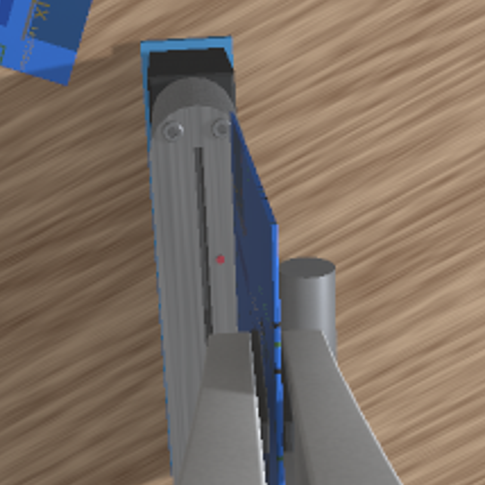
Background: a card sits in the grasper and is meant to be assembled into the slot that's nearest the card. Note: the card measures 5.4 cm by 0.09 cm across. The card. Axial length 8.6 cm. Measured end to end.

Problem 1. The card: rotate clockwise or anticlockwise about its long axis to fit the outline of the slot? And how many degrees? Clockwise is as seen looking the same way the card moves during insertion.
Anticlockwise, 0.8°
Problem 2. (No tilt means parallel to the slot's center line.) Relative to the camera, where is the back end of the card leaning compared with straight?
Toward the camera
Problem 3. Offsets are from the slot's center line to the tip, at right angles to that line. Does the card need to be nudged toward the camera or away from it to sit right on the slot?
Away from it
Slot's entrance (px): (204, 260)
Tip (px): (235, 231)
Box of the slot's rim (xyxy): [194, 148, 214, 365]
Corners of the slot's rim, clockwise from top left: (194, 149), (202, 148), (214, 364), (206, 365)
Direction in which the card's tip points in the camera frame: [-0.07, -0.22, 0.97]
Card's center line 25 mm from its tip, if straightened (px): (245, 273)
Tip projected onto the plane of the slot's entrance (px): (232, 216)
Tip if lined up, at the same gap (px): (206, 277)
